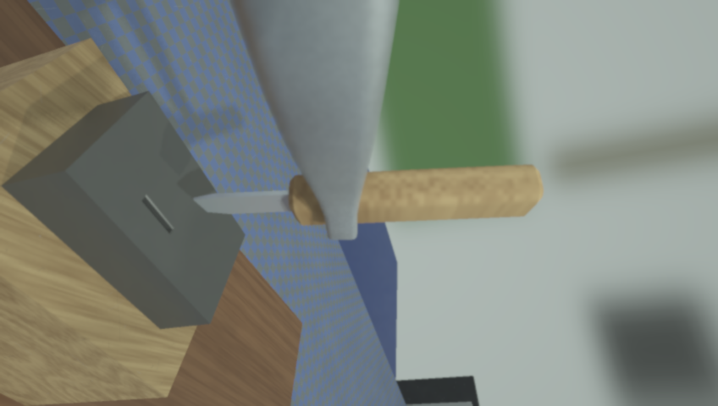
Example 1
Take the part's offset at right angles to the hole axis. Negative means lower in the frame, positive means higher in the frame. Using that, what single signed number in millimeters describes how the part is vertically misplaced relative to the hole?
+1 mm
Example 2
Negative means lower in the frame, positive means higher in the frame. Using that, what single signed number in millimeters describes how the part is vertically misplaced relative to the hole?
+1 mm
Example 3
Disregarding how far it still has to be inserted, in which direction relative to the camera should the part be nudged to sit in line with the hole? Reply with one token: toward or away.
toward
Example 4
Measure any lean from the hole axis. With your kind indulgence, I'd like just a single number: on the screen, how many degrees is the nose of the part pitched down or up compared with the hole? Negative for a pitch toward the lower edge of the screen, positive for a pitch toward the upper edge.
+8°
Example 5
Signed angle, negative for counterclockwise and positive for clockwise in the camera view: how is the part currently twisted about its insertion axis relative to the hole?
-27°
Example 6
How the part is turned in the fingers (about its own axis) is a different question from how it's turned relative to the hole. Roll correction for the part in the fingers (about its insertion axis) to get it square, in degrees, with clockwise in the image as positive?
6°
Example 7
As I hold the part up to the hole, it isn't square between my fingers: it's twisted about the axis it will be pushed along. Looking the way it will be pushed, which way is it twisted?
Counterclockwise
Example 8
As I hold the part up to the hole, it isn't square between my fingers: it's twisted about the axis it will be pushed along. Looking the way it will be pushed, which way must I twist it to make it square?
Clockwise
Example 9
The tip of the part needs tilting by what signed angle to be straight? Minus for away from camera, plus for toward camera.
-11°
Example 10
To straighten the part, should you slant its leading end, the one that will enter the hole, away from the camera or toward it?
away
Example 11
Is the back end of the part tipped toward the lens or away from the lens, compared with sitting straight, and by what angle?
Away from the lens, 11°
